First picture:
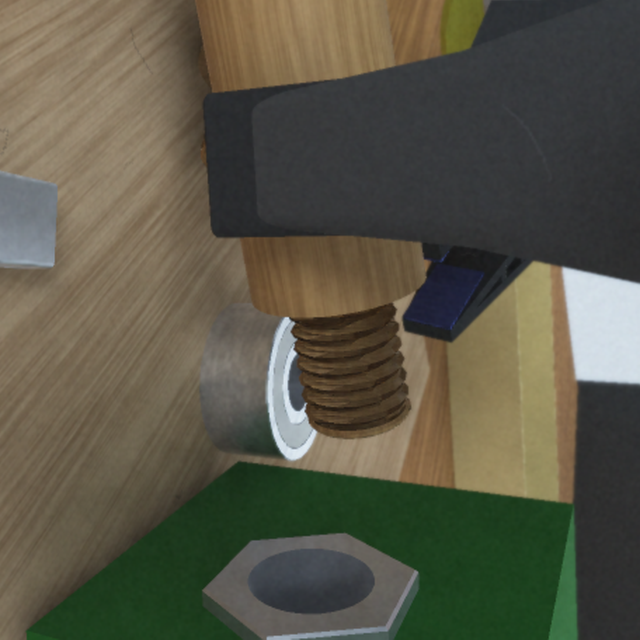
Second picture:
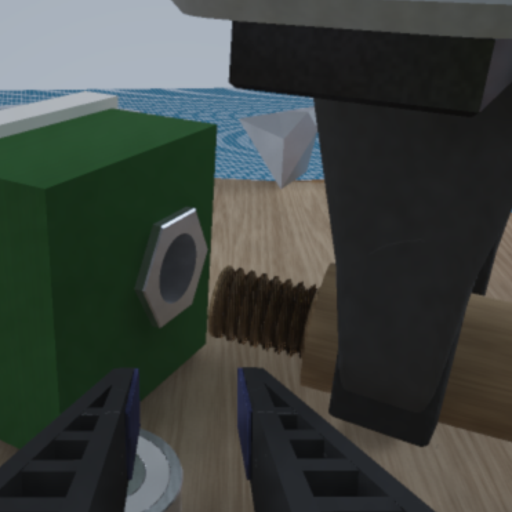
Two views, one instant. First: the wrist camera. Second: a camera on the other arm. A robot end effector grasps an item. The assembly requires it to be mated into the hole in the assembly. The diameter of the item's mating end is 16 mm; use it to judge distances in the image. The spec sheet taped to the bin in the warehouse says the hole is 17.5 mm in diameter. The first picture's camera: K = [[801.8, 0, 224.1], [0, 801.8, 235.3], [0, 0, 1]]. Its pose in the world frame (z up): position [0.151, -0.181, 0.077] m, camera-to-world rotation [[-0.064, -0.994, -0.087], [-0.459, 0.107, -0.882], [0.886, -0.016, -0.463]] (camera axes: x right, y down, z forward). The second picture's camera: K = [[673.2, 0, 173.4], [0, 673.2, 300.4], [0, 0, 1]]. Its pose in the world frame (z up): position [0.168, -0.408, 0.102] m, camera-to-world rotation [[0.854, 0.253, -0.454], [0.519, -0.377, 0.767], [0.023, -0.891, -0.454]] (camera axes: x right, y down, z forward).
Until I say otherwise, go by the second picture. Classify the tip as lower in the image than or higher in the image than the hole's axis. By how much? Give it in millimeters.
lower, 4.4 mm
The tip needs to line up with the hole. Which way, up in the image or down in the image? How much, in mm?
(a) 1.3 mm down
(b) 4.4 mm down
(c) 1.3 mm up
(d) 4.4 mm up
d
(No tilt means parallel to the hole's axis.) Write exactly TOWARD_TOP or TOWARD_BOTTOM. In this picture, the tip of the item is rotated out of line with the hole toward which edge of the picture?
TOWARD_BOTTOM
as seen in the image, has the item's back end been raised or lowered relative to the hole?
it's been raised.
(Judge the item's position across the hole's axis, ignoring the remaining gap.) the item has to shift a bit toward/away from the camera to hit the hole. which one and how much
away, 14.6 mm
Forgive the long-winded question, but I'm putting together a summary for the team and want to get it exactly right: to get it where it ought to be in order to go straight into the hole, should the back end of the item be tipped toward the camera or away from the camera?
Toward
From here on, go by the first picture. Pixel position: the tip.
(358, 415)
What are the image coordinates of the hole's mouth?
(310, 578)
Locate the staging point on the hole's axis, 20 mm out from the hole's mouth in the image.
(302, 438)
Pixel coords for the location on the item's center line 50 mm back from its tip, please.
(303, 84)
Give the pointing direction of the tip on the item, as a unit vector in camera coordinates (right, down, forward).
[0.19, 0.96, 0.21]
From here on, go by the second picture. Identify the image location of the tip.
(219, 300)
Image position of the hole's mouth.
(178, 268)
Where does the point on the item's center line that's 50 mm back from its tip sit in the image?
(471, 362)
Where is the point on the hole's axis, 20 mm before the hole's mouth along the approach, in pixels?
(253, 289)
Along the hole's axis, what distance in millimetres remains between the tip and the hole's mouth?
18.8 mm
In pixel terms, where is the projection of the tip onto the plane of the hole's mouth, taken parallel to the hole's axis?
(144, 279)
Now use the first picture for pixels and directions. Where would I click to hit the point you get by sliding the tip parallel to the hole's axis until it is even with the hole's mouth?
(364, 535)
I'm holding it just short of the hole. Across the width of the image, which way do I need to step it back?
To the left.
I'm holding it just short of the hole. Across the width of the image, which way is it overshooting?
To the right.
